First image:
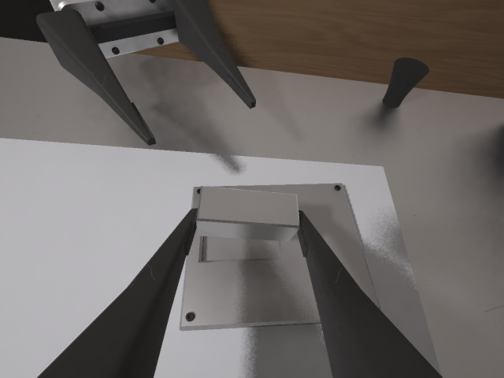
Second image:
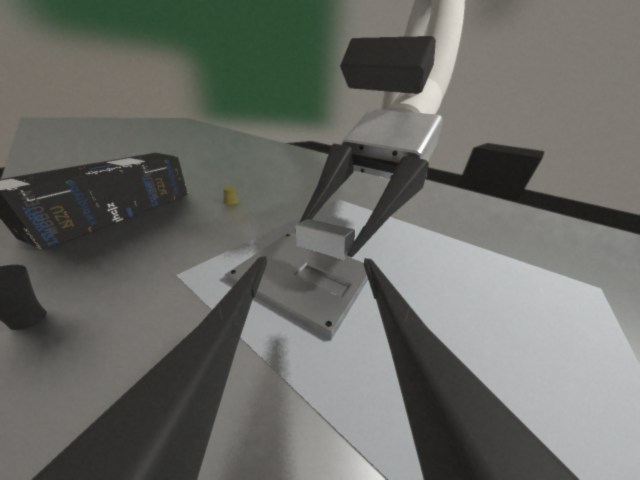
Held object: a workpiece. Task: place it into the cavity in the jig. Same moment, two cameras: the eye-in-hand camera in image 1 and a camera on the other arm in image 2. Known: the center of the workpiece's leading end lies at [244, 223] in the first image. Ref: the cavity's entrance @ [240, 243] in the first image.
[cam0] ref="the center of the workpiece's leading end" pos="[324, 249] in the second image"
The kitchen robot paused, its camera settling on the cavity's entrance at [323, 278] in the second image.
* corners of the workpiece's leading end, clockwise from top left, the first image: [202, 206], [284, 212], [286, 240], [199, 234]
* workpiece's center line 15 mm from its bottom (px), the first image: [248, 210]
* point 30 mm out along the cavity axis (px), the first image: [239, 221]
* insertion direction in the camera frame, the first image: [-0.03, 0.56, 0.83]
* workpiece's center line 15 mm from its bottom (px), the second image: [324, 232]
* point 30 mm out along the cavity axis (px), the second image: [325, 251]
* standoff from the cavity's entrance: 31 mm
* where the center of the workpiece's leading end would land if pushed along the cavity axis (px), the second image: [321, 276]
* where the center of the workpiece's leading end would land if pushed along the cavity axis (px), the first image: [244, 245]
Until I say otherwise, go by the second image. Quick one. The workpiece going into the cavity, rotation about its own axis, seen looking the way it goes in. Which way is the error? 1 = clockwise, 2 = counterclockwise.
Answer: 1
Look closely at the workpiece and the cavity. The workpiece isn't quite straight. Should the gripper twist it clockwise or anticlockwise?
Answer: anticlockwise
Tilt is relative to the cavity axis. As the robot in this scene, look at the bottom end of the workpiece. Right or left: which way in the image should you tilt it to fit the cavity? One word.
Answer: left
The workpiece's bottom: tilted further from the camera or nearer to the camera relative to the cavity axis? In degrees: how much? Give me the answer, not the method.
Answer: 7.0° nearer
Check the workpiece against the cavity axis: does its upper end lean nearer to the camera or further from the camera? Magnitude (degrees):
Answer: 7.0° further
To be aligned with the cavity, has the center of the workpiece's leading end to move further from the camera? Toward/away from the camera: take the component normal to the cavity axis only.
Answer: no
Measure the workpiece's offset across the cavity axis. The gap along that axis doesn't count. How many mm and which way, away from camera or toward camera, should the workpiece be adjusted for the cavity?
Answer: 2 mm toward the camera.
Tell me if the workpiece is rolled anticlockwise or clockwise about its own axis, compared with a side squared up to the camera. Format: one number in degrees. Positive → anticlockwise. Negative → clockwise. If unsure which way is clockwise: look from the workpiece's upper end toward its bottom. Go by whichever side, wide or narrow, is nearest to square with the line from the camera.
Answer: -32.3
